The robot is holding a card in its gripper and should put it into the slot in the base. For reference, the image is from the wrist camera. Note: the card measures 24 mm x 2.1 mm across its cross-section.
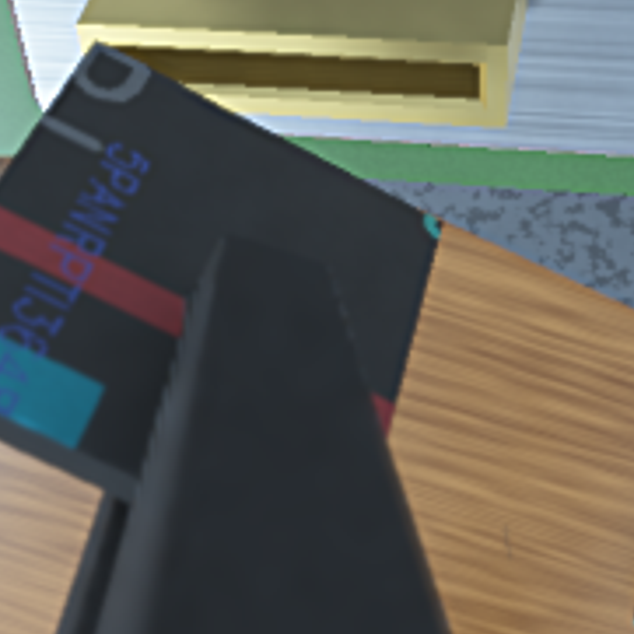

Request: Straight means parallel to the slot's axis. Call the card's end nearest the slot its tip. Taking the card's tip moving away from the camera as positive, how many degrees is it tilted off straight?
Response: 7°
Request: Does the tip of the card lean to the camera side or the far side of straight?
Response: It leans to the far side, by 7°.
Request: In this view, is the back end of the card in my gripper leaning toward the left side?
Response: Yes
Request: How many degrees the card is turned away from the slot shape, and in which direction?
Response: 28° clockwise
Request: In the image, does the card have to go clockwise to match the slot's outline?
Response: No.
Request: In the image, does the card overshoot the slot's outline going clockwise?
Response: Yes.
